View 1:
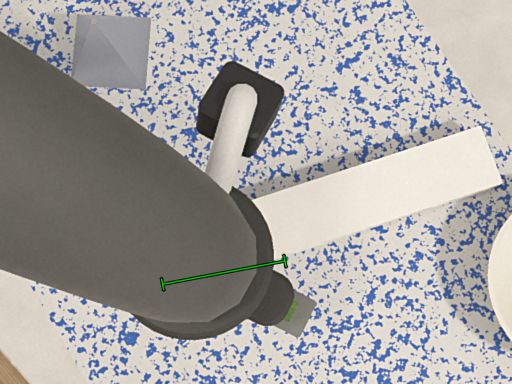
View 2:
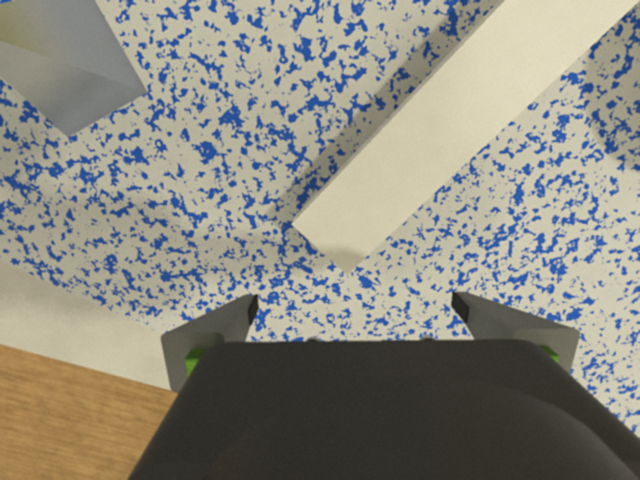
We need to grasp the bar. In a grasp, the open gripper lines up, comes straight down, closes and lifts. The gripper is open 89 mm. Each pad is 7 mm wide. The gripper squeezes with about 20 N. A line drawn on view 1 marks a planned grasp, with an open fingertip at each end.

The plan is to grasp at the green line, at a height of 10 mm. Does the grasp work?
No

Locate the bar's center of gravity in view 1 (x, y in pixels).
[346, 203]
